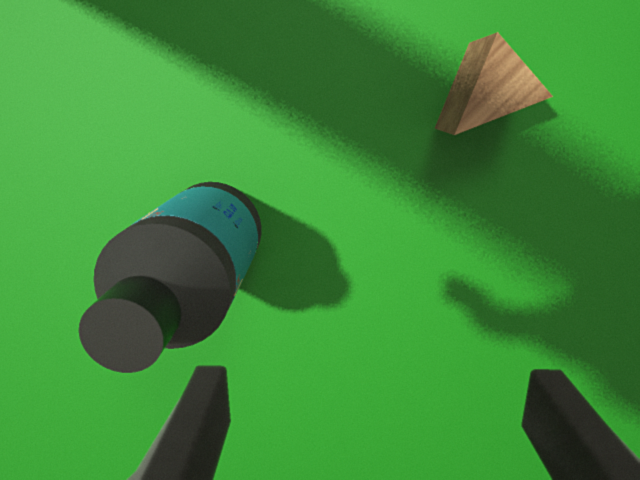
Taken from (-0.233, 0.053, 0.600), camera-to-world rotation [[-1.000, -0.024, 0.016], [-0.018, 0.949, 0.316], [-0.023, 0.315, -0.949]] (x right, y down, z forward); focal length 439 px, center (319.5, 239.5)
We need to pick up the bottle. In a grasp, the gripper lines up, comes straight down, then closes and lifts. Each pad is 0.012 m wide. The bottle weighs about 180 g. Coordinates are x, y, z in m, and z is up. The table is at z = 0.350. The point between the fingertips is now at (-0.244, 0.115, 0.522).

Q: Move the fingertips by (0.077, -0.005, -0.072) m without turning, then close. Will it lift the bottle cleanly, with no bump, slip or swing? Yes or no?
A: No

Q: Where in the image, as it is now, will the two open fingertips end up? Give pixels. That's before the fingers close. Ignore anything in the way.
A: (64, 251) and (234, 252)

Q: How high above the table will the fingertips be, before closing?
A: 0.100 m
